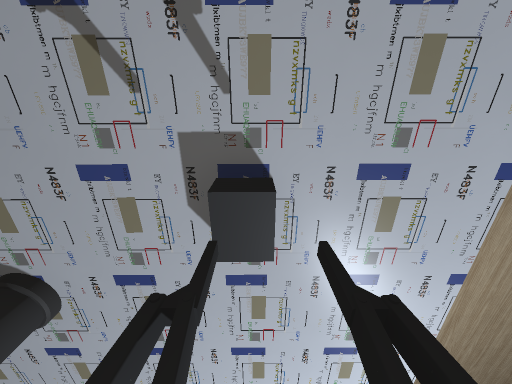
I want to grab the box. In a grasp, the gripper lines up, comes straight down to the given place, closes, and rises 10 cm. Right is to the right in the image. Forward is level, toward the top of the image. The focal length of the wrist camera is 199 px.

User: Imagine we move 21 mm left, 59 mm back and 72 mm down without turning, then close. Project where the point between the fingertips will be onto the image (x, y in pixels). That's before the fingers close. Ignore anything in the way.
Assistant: [245, 251]

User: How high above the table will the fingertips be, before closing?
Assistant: 25 mm

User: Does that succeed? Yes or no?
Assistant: Yes

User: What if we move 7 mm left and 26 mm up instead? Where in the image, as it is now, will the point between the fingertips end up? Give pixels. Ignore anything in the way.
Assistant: [258, 275]

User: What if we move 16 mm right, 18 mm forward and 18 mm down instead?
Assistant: [288, 213]

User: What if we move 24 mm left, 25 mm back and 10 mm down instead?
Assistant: [236, 266]

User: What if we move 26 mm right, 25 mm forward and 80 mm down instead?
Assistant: [289, 180]

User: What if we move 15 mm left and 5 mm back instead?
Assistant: [247, 253]

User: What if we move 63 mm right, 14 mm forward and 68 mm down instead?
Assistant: [327, 193]

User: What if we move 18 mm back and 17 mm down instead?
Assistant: [266, 253]

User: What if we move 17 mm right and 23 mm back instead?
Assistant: [289, 273]
